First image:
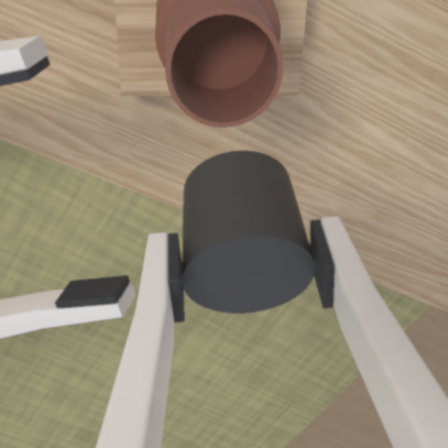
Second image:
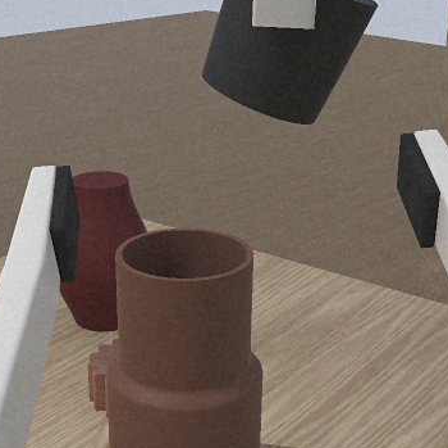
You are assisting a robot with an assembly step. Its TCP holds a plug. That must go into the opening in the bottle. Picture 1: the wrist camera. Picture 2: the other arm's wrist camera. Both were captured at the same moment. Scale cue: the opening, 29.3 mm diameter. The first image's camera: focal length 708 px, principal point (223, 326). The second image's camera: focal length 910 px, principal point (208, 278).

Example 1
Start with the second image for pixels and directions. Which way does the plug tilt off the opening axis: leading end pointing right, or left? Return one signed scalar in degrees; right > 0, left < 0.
-21
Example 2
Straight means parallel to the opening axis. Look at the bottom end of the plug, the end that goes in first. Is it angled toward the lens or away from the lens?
away
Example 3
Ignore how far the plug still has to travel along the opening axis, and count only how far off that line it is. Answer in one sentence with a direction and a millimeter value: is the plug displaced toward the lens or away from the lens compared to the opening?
It is displaced 2.1 mm toward the lens.
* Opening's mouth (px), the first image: (224, 71)
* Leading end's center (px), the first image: (236, 189)
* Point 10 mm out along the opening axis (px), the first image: (226, 84)
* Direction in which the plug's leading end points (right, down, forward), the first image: [-0.09, -0.86, 0.51]
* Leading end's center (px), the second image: (258, 96)
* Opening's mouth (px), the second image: (184, 252)
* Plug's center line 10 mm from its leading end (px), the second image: (277, 52)
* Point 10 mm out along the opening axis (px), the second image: (184, 212)
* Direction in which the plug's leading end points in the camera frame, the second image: [-0.36, 0.84, 0.41]
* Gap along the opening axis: 3.72 cm
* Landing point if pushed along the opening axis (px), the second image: (253, 257)
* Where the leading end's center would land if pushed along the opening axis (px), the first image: (227, 127)
